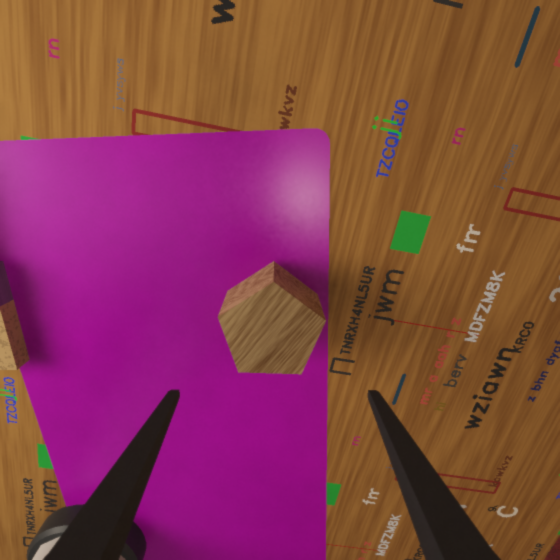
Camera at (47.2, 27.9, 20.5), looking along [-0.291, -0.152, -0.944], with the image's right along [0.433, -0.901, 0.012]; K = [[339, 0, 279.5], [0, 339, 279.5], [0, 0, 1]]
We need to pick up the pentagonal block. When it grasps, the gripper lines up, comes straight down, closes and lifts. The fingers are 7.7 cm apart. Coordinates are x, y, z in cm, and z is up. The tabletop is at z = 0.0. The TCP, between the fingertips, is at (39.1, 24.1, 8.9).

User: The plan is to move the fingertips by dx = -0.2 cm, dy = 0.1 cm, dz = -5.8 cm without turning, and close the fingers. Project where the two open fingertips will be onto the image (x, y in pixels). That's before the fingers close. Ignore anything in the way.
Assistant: (203, 329) and (337, 330)

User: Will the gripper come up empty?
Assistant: No
